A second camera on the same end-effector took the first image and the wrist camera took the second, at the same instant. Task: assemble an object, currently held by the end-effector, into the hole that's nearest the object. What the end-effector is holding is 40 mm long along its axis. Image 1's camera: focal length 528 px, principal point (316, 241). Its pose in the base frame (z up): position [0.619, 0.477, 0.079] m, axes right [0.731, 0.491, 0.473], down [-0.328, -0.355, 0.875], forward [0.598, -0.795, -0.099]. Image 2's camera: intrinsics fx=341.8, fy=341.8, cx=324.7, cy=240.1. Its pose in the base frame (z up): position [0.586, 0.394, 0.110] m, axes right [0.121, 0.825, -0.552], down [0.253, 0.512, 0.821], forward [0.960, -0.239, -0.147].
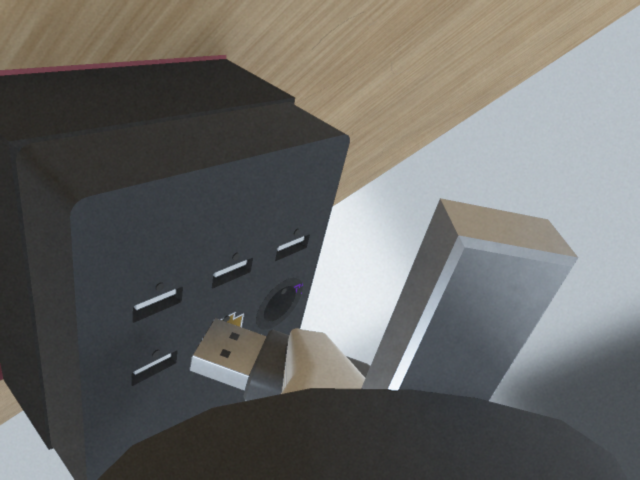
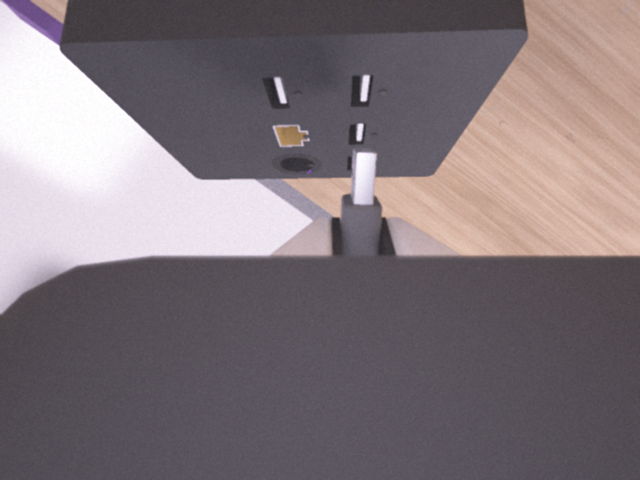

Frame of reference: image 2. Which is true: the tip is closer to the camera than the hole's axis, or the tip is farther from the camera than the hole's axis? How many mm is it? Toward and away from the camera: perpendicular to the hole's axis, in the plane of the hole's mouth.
0.8 mm farther

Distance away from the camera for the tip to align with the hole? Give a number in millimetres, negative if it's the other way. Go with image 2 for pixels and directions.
-0.8

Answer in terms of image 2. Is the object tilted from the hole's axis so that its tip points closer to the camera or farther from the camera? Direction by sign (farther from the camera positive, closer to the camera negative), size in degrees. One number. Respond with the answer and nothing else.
-31
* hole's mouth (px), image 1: (158, 304)
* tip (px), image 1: (202, 343)
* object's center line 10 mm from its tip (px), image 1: (247, 359)
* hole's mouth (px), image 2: (361, 92)
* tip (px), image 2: (364, 150)
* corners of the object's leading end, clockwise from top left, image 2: (353, 147), (370, 148), (377, 152), (356, 152)
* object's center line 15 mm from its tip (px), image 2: (360, 211)
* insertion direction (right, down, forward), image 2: [0.00, -0.98, 0.20]
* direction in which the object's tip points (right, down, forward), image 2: [0.03, -0.94, -0.33]
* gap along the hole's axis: 14.9 mm
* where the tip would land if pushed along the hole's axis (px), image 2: (362, 94)
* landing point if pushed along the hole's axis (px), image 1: (161, 301)
